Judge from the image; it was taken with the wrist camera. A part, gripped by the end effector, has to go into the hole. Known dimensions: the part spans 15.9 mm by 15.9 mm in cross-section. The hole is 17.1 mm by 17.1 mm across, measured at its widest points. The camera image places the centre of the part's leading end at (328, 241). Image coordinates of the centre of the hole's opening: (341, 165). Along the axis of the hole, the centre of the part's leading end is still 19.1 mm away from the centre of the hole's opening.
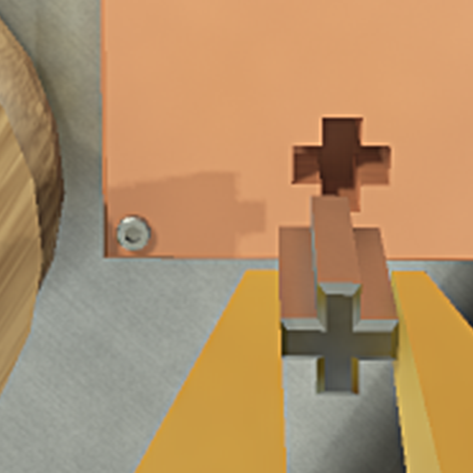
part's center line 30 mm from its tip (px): (337, 328)
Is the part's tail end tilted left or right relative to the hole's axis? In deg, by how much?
left, 1°
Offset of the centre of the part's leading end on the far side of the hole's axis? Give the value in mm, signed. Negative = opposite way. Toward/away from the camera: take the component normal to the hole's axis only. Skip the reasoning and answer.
5
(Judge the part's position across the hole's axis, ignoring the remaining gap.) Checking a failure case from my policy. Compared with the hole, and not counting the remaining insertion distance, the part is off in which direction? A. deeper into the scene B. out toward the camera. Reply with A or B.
A
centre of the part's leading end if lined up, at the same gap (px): (350, 205)
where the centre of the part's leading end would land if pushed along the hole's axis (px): (321, 198)
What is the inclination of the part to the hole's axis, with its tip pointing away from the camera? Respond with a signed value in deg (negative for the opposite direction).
0
